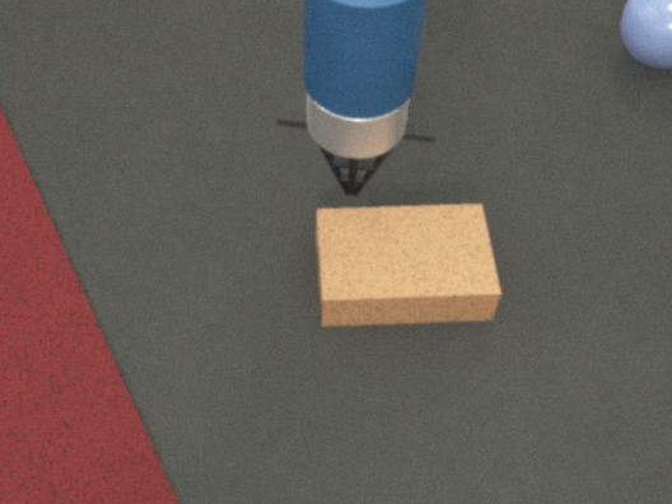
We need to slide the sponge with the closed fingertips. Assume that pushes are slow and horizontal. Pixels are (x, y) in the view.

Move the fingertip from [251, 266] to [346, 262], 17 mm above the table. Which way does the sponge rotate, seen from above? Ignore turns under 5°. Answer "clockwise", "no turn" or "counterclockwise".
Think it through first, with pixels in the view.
In the view, it goes mostly right.
The center of mass is at [403, 263].
The push's line passes through the center of mass.
Pushing right, through the center of mass, slides it with almost no turn.
Answer: no turn
